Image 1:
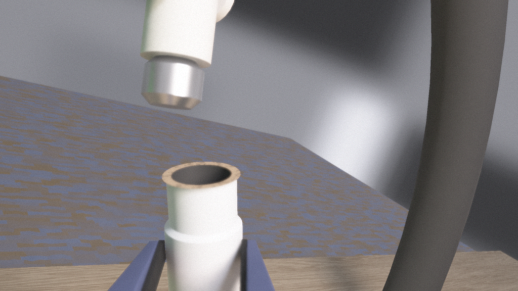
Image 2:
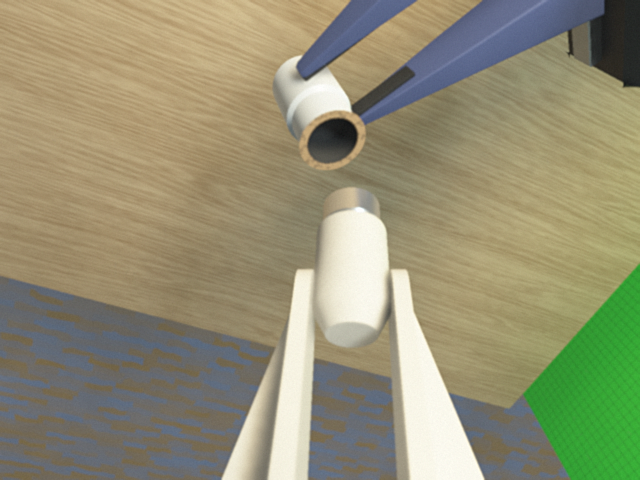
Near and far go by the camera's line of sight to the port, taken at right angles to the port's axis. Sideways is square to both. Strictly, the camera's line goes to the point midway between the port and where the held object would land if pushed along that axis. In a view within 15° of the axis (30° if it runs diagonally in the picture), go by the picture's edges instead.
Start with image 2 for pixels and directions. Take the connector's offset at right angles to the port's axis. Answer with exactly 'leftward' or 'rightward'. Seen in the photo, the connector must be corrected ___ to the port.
rightward

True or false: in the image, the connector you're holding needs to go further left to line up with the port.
False

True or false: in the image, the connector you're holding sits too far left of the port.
True

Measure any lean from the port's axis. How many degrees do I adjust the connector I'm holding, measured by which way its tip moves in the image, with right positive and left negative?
-19°

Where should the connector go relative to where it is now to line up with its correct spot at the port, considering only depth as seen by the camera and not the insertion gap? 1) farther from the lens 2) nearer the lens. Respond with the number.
2
